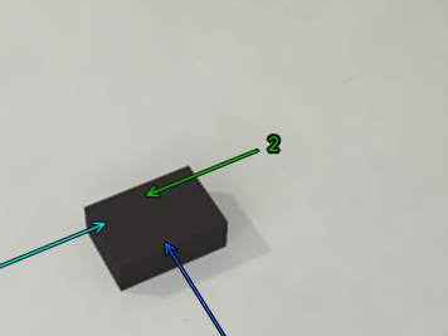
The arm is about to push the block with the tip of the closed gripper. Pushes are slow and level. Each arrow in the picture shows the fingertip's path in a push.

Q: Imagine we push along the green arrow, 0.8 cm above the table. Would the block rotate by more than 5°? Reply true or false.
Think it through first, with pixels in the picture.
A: The push goes from [257, 150] to [147, 194].
In the picture, it goes mostly left.
The center of mass is at [155, 226].
The push's line passes above the center of mass.
Pushing left, above the center of mass, turns it counterclockwise.
Answer: true
